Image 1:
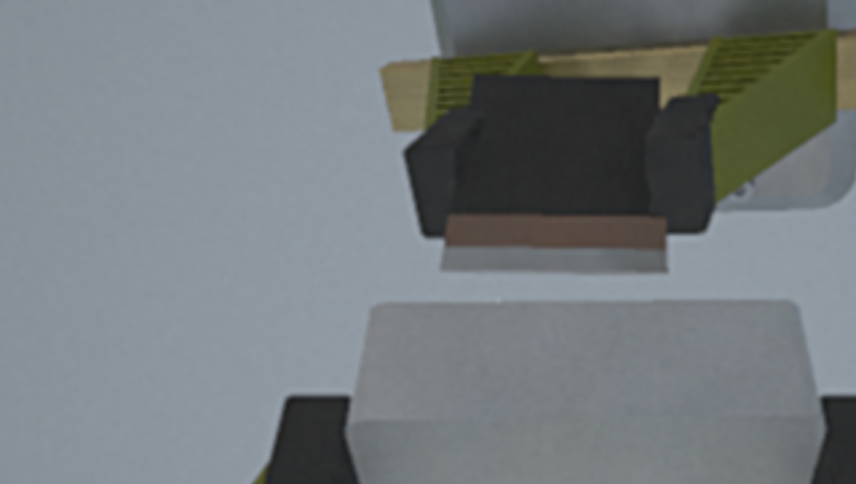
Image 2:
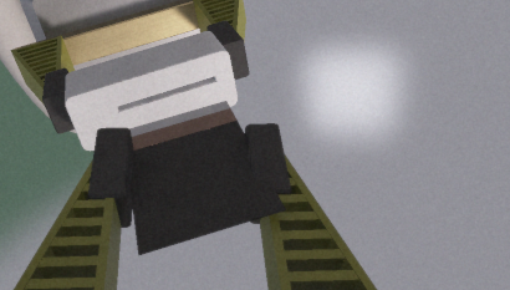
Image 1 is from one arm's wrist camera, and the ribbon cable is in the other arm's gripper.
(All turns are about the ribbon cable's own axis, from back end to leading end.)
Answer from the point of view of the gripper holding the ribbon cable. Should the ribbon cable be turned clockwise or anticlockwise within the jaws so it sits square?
Clockwise
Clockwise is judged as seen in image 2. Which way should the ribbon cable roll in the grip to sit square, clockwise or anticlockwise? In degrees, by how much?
11° clockwise
